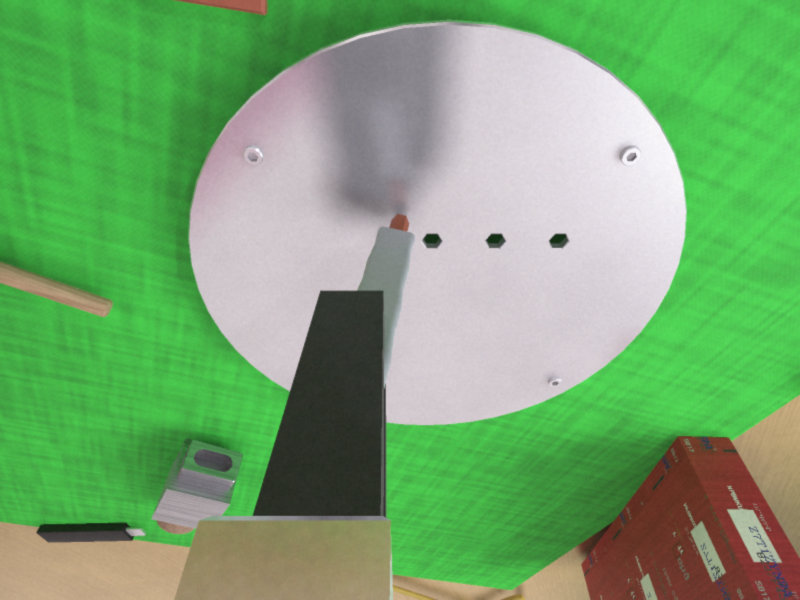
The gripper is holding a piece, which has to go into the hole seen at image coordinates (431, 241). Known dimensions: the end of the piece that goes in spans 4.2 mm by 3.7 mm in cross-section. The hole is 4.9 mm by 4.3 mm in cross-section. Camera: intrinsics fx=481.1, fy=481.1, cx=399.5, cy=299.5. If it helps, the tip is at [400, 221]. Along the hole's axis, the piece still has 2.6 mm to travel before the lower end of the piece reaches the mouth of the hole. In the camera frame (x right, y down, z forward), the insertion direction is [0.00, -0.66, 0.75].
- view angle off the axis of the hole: 35°

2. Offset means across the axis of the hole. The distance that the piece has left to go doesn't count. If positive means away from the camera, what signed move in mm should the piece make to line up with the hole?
+8 mm

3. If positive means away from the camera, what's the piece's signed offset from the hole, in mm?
-8 mm
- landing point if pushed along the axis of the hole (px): [400, 215]

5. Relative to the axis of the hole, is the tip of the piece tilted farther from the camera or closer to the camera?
farther

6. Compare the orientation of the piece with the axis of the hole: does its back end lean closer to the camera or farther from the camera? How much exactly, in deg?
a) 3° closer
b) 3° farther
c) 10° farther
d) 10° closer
d

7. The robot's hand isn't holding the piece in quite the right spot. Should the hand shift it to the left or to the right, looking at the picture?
It should shift it to the right.

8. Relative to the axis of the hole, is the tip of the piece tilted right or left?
right

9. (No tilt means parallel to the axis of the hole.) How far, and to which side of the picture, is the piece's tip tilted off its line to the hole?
6° to the right
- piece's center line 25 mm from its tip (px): [386, 273]
